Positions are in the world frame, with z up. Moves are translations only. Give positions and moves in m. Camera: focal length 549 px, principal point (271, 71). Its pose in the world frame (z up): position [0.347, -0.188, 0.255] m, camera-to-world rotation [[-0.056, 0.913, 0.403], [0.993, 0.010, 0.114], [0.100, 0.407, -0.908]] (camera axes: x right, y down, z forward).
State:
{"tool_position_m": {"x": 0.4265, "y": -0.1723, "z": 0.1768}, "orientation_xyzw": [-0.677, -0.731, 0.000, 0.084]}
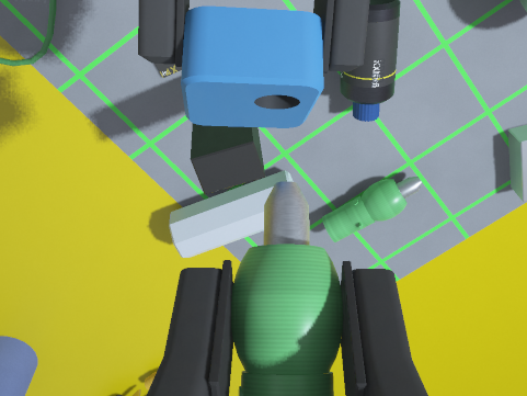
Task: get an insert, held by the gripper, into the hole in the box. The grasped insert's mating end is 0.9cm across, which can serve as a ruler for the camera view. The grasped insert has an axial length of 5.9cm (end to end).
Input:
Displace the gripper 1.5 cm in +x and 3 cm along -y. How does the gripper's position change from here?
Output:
{"x": 0.0150, "y": -0.0300, "z": 0.0000}
